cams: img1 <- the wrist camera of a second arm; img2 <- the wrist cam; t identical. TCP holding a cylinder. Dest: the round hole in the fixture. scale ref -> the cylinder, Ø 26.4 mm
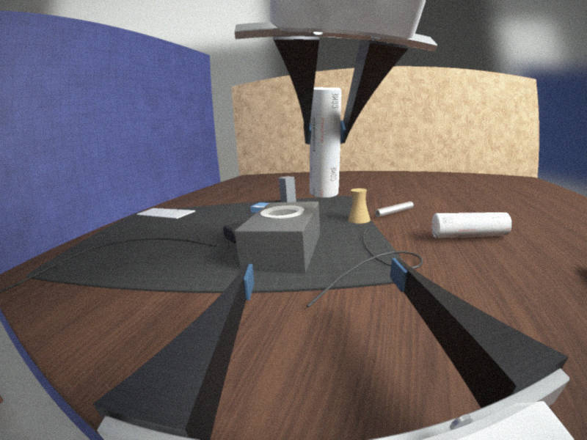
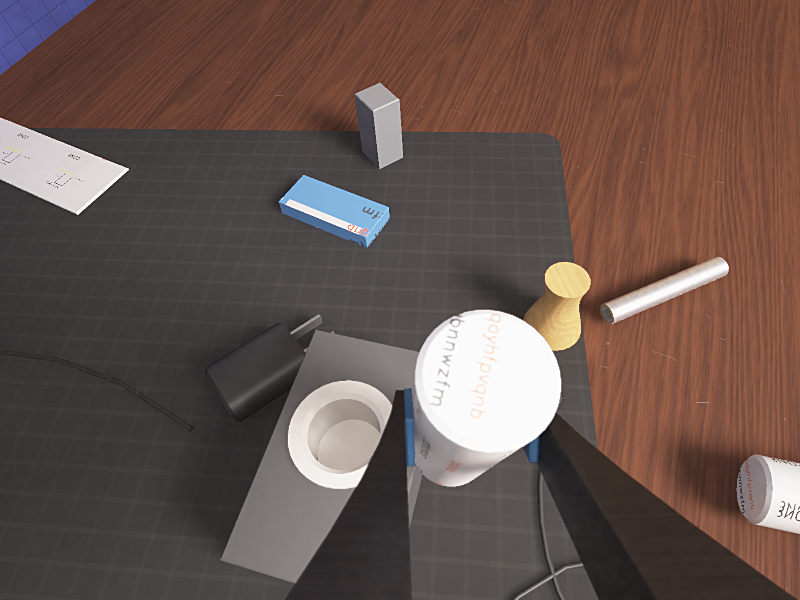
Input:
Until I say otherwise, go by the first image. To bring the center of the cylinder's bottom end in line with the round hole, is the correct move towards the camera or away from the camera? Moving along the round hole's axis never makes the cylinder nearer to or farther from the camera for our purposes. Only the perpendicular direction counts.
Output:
Away

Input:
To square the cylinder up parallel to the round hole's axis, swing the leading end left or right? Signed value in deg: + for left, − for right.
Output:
-3

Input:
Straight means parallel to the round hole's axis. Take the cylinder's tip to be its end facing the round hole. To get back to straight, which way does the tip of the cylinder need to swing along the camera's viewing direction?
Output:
Toward the camera

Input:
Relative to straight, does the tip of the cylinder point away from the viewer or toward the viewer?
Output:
away
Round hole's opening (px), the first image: (282, 211)
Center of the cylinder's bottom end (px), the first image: (323, 193)
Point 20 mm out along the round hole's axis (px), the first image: (280, 190)
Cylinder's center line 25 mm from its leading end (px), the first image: (324, 167)
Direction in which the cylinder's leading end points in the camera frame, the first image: [0.02, 0.88, 0.47]
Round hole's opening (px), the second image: (343, 431)
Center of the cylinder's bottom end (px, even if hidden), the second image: (449, 446)
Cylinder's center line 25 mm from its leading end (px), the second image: (455, 434)
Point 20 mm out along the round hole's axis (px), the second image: (335, 410)
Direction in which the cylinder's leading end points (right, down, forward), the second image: [0.01, 0.39, 0.92]
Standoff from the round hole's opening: 17 mm
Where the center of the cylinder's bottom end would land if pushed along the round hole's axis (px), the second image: (448, 461)
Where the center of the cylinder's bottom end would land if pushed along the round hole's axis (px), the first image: (324, 210)
